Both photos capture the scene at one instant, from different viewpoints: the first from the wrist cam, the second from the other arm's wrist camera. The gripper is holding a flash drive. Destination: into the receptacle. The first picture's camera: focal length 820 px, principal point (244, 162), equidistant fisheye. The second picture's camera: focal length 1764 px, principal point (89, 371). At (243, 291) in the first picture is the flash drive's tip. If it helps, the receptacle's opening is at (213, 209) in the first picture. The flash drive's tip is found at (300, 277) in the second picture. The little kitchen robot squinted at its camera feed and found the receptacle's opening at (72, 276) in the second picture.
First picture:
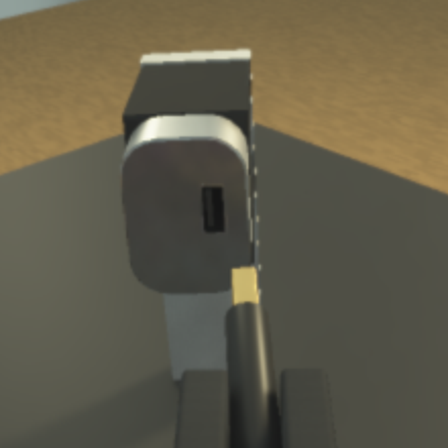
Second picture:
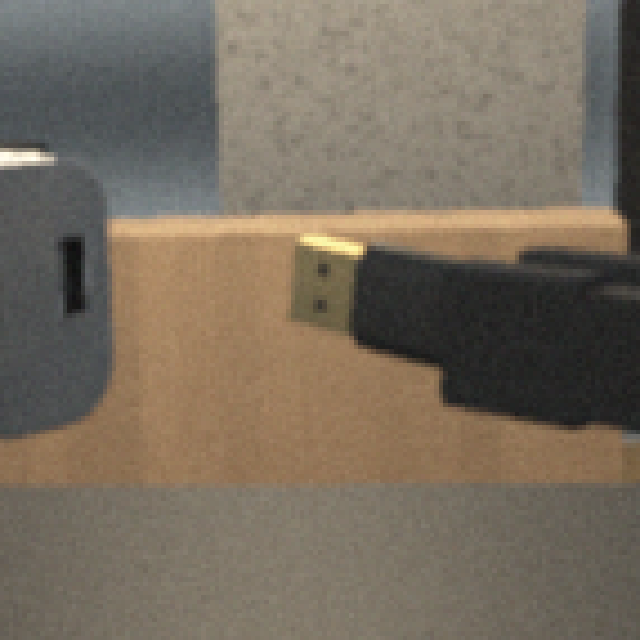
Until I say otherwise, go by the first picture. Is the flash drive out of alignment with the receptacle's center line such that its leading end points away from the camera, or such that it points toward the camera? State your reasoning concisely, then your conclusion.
If it were straight, the flash drive would be seen about 33° from end-on
It's seen about 38° from end-on
Its back end leans 38 - 33 = 5° away from the camera, so its leading end points toward the camera
=> Toward
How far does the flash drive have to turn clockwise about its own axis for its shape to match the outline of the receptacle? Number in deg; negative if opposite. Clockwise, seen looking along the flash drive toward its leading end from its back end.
-2
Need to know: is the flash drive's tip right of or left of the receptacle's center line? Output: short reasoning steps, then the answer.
Leading end at (243, 291), receptacle at (213, 209)
Gap along the axis ≈ 41.9 mm
Pushed straight in, it lands at (244, 197)
Its miss has a component of 30.5 px right
Scale that way ≈ 4.13 px/mm
Offset = 30.5 / 4.13 = 7.4 mm
=> Right
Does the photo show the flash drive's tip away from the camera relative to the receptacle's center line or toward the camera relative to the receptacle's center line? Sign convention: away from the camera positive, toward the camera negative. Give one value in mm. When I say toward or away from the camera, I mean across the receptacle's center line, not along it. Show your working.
The first picture: leading end at (243, 291), receptacle at (213, 209)
The second picture: leading end at (300, 277), receptacle at (72, 276)
Let g be the gap along the axis, d the offset away from the first picture's camera, and s the offset to the right in the first picture
s ≈ 7.4 mm
In the first picture it looks 15.6 mm out along the axis: 0.46 g + 0.89 d - 0.04 s = 15.6
In the second picture it looks 32.7 mm out along the axis: 0.66 g + 0.12 d + 0.74 s = 32.7
Solving: g = 41.9 mm, d = -3.8 mm
=> -3.8
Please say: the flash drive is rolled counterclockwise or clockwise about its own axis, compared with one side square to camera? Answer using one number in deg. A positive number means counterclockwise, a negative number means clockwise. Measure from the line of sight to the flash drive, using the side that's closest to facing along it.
-3
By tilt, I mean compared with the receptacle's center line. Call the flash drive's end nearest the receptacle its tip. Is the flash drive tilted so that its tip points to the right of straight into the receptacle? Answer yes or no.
no
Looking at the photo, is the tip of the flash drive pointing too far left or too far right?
It's pointing too far left.
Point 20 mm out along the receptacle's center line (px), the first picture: (210, 250)
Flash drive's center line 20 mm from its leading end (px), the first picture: (249, 361)
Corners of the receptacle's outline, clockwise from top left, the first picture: (200, 186), (222, 185), (225, 232), (204, 233)
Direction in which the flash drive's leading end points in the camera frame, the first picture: [-0.05, -0.49, 0.87]
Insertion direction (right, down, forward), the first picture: [0.00, -0.40, 0.92]
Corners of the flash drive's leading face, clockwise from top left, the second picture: (294, 238), (314, 235), (307, 315), (287, 320)
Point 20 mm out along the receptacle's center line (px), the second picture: (159, 289)
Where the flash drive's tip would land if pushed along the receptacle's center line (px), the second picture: (107, 251)
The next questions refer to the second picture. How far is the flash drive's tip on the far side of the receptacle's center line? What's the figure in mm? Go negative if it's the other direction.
6.7
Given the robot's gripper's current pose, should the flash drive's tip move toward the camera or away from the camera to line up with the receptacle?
Toward
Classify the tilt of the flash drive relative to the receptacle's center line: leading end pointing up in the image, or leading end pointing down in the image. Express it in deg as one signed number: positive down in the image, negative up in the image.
-5
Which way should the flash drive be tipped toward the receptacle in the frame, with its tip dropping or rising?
dropping
